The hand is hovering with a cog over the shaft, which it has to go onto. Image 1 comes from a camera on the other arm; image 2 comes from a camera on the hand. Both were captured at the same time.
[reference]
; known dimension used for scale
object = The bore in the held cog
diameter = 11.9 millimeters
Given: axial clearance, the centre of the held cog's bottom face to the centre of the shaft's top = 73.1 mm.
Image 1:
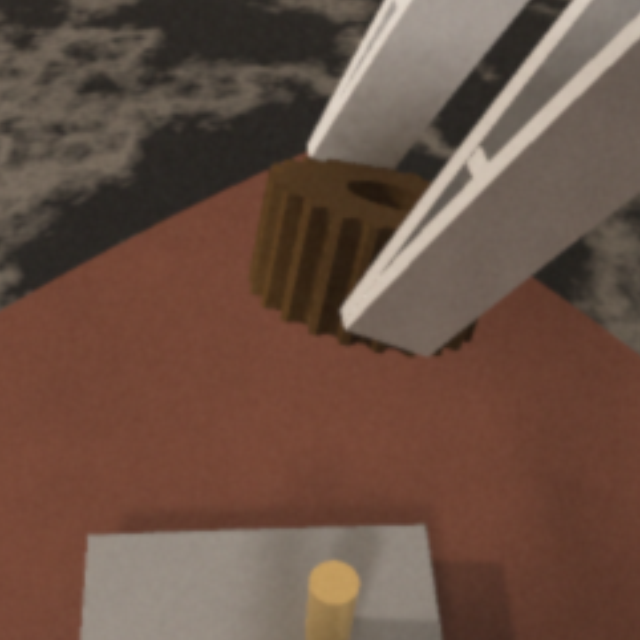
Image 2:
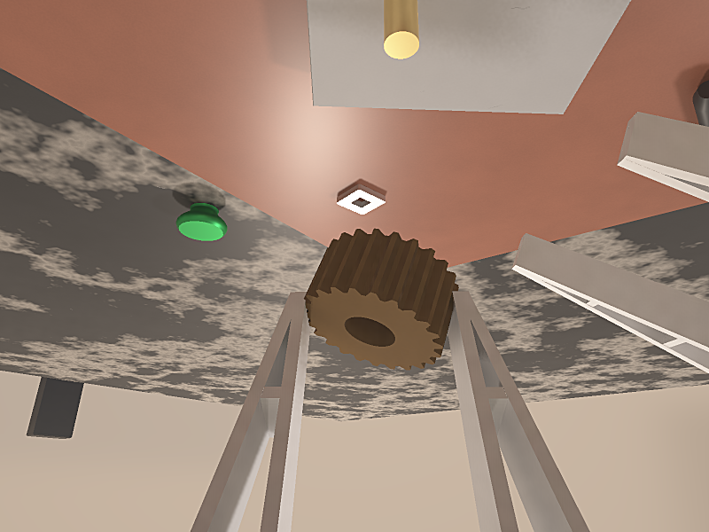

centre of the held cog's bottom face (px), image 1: (362, 300)
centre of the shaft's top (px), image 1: (334, 582)
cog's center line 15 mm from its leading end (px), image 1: (387, 203)
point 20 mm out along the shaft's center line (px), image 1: (341, 528)
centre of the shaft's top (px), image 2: (401, 45)
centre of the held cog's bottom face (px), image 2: (390, 275)
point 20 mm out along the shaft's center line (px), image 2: (402, 99)
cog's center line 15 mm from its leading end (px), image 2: (371, 327)
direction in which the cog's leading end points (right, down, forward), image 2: [0.33, -0.77, 0.55]
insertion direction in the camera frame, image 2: [0.03, -0.92, 0.40]
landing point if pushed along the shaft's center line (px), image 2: (388, 45)
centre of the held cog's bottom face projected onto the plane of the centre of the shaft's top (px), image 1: (332, 566)
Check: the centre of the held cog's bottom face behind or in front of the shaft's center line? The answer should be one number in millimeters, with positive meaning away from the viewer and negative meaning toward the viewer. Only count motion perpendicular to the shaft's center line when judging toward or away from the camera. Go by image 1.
3.7
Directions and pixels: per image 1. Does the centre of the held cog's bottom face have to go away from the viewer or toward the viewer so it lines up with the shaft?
toward
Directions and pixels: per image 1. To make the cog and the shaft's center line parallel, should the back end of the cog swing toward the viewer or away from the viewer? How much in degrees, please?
toward, 20 degrees
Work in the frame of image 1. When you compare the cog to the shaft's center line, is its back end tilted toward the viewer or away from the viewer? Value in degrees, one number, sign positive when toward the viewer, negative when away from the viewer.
-20
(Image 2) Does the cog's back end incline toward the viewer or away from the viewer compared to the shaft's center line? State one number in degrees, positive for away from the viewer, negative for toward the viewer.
-13
